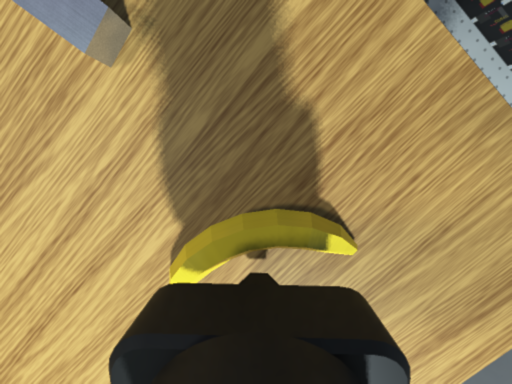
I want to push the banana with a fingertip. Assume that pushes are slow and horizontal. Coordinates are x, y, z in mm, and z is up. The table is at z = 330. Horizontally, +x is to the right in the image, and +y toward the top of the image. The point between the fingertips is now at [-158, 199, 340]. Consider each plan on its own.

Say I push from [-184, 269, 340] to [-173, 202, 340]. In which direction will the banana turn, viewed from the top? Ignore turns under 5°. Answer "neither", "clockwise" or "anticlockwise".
anticlockwise

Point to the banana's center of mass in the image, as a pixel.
[251, 243]

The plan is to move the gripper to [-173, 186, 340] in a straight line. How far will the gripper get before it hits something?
All the way

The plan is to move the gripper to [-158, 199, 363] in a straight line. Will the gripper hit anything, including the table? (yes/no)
no
